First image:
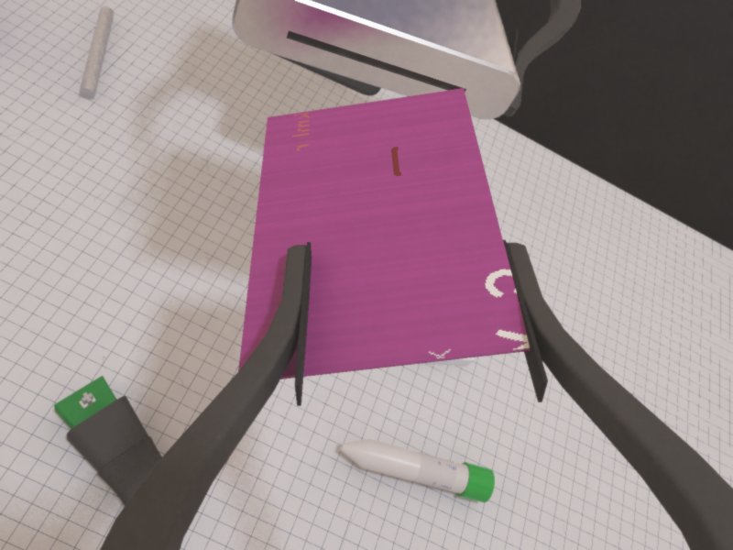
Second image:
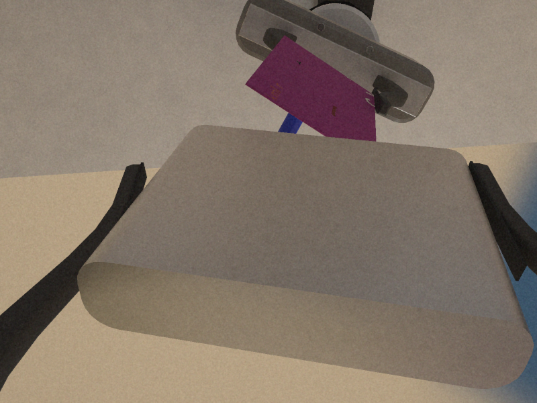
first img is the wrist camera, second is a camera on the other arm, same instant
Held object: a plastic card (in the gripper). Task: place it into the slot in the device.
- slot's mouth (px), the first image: x=379, y=64
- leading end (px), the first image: x=364, y=103
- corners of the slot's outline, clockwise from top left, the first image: x=288, y=30, x=466, y=89, x=463, y=95, x=286, y=38
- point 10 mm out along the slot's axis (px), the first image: x=381, y=84
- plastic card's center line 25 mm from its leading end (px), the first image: x=368, y=160
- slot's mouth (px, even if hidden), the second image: x=319, y=157
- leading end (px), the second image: x=312, y=126
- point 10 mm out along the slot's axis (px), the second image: x=322, y=144
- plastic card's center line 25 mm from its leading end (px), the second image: x=318, y=104
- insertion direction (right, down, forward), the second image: [-0.18, 0.53, -0.83]
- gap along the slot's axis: 18.8 mm
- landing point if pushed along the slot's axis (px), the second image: x=306, y=150
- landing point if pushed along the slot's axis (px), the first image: x=363, y=65

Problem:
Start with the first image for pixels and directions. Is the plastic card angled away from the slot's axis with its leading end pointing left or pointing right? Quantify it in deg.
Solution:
1 degree left

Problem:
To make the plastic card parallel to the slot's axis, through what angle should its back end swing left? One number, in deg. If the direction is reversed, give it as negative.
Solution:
1

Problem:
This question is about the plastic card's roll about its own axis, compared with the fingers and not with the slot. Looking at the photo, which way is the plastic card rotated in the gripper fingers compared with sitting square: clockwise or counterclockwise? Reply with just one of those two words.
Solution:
counterclockwise

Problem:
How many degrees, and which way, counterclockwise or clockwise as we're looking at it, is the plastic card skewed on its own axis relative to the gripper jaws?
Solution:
8 degrees counterclockwise

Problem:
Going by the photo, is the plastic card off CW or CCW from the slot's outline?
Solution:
It's off 29° CCW.

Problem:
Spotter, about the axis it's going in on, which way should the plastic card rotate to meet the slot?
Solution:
Clockwise

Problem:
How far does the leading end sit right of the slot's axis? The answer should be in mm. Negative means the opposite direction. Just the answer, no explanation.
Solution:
-4.8

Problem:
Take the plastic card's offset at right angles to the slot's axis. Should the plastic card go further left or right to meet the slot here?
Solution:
right

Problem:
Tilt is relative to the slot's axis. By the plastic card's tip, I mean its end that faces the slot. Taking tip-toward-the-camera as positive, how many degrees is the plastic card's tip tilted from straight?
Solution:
-2 degrees

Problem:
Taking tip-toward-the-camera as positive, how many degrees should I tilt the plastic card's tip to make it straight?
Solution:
2 degrees
